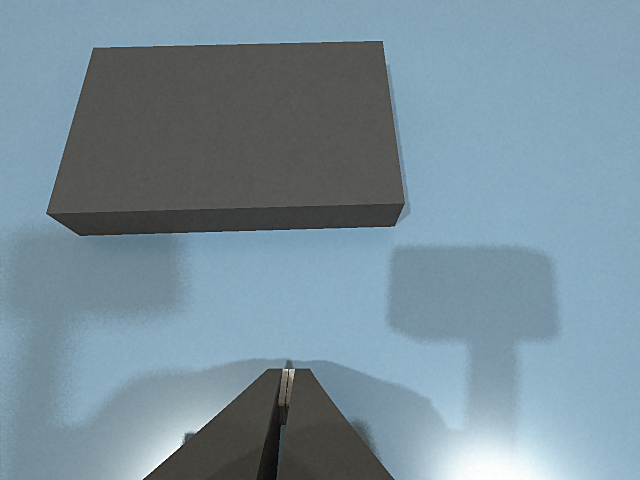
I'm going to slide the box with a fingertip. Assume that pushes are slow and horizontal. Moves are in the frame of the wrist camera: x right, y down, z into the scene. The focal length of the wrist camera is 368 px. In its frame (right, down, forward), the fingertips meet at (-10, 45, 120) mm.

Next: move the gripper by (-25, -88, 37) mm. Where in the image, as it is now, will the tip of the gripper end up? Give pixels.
(238, 139)

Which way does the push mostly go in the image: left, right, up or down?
up

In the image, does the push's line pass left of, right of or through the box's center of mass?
Through it

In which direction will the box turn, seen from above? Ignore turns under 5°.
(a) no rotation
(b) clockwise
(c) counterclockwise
a

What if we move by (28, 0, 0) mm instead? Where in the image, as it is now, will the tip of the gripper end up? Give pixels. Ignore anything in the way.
(375, 378)

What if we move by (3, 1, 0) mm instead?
(298, 381)

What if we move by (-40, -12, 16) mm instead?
(185, 328)

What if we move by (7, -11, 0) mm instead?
(310, 344)
